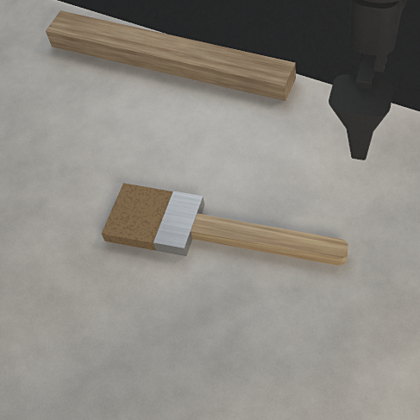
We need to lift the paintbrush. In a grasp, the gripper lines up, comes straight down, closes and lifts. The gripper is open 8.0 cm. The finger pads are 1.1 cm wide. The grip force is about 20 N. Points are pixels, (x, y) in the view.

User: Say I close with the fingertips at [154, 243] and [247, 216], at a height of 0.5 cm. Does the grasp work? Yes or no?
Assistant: No
